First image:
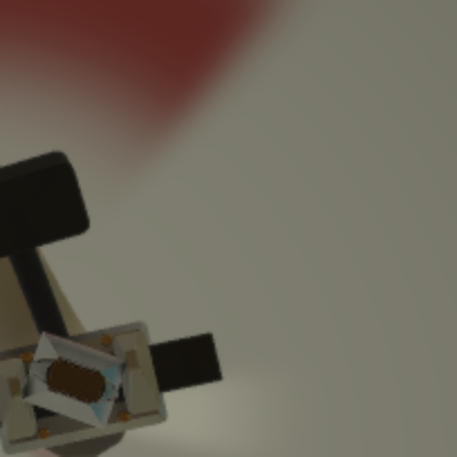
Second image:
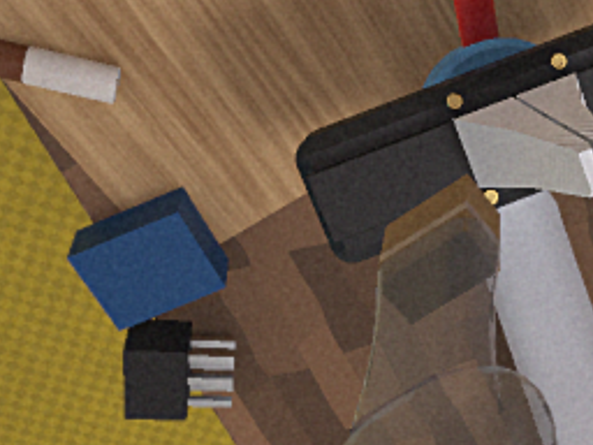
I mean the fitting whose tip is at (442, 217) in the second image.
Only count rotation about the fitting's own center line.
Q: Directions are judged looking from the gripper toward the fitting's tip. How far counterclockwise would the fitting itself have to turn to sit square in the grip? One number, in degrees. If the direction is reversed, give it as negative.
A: -31

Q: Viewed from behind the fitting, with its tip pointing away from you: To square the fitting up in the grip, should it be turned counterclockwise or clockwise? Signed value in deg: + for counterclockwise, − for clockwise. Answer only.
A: -31

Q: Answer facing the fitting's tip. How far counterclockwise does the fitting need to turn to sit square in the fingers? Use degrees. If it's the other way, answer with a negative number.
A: +31
